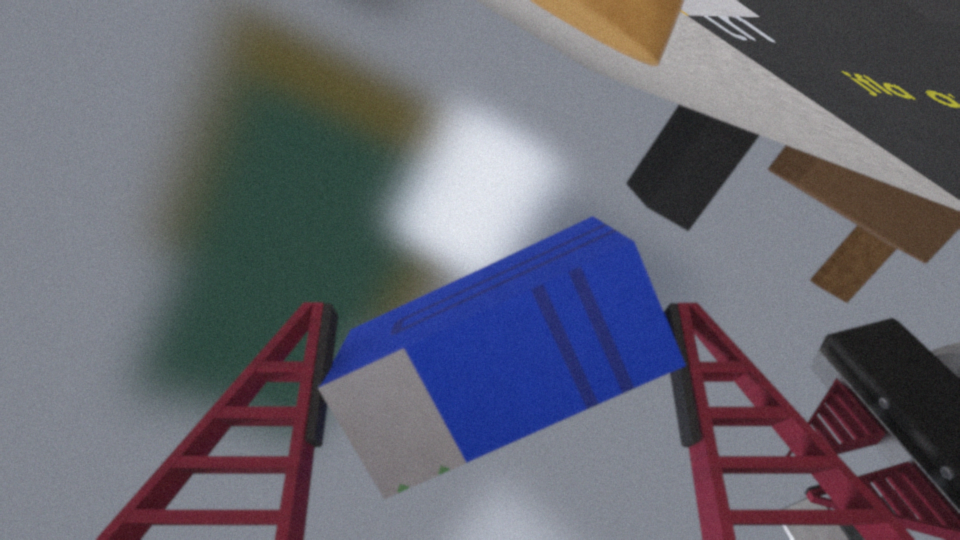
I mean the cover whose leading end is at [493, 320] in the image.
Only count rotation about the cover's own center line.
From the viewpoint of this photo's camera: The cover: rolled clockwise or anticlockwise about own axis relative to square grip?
Anticlockwise
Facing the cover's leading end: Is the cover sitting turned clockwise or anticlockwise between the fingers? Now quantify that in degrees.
Clockwise, 25 deg
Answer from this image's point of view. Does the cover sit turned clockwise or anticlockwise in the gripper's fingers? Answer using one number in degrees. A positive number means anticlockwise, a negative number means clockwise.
25
